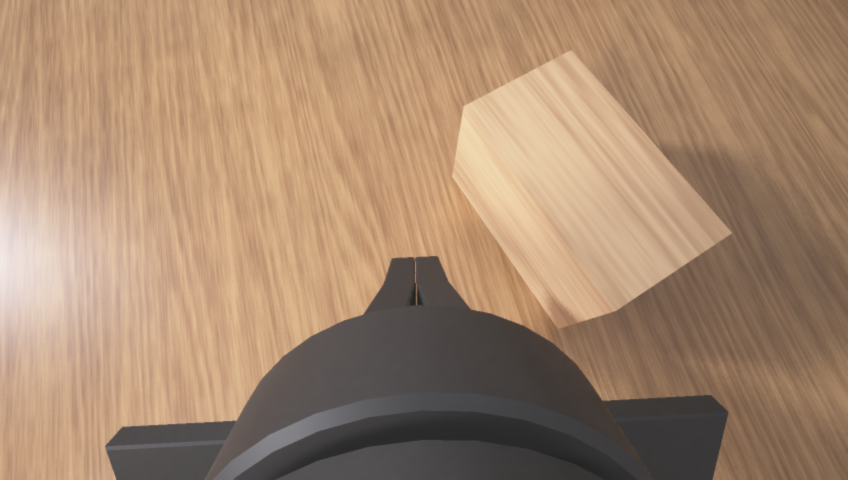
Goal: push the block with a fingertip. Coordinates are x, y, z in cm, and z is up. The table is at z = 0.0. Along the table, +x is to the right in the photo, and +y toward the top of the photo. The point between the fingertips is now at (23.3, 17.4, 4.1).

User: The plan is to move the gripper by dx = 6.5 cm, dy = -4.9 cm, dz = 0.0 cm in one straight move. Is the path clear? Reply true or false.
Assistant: true

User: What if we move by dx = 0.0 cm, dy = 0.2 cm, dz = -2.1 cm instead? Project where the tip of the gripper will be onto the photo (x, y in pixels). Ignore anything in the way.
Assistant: (416, 281)

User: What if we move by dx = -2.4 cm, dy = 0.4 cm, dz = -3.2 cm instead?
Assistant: (367, 283)

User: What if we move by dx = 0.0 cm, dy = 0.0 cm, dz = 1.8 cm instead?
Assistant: (415, 266)
